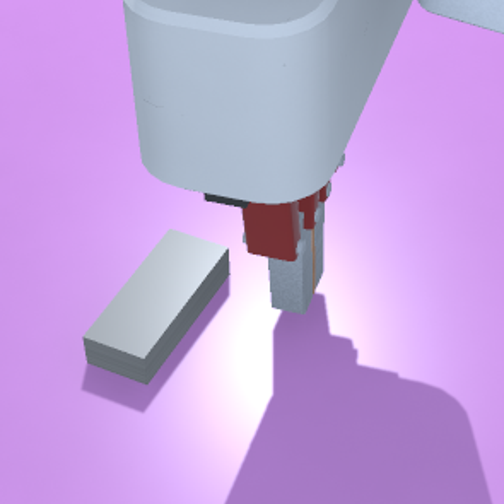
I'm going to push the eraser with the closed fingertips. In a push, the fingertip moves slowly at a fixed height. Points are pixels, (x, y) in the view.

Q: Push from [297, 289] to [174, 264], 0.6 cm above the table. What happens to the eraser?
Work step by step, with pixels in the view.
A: In the view, it goes mostly left.
The center of mass is at [158, 304].
The push's line passes above the center of mass.
Pushing left, above the center of mass, turns it counterclockwise.
Answer: It slides, and turns counterclockwise by about 35° (seen from above).
